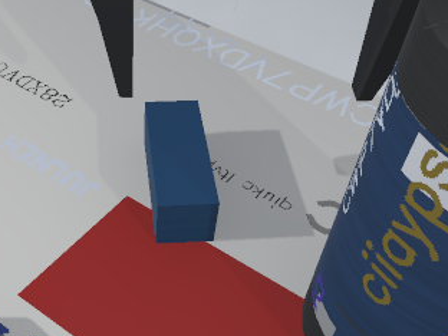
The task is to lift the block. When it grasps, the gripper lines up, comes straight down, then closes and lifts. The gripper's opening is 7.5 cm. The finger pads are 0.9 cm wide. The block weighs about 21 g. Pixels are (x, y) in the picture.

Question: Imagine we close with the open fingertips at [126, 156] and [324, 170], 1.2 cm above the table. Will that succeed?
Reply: Yes
